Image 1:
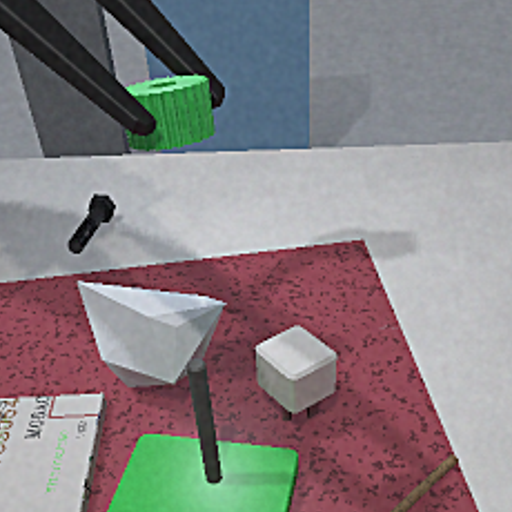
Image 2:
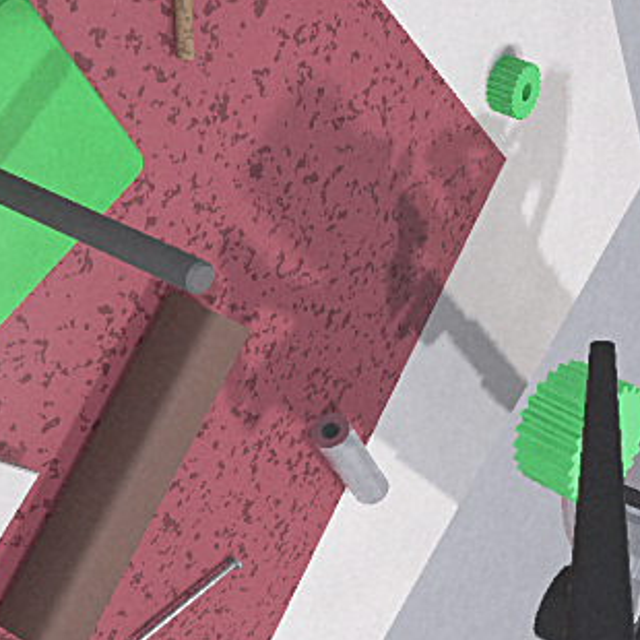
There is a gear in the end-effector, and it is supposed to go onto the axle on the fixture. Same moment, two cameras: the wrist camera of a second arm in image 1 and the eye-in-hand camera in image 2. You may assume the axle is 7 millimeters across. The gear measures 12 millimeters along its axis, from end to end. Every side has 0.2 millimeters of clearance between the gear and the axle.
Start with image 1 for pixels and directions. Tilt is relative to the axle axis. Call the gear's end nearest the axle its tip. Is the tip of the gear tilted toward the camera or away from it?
toward
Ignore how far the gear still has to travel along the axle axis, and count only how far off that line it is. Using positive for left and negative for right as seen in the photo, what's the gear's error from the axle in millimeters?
-3 mm
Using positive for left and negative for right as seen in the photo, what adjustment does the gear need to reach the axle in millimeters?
+3 mm
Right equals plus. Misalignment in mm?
3 mm
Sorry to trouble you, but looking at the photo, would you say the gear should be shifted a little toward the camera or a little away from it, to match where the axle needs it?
away
